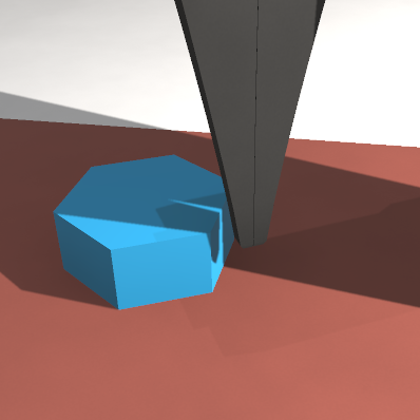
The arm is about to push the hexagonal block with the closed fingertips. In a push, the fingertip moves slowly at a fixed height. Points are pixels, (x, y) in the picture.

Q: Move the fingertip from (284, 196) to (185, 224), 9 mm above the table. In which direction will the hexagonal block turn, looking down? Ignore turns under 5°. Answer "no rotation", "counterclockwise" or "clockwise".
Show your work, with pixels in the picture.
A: In the picture, it goes mostly left.
The center of mass is at (148, 226). Projected to the push's height, it's at (149, 235).
The push's line passes through the center of mass.
Pushing left, through the center of mass, slides it with almost no turn.
Answer: no rotation
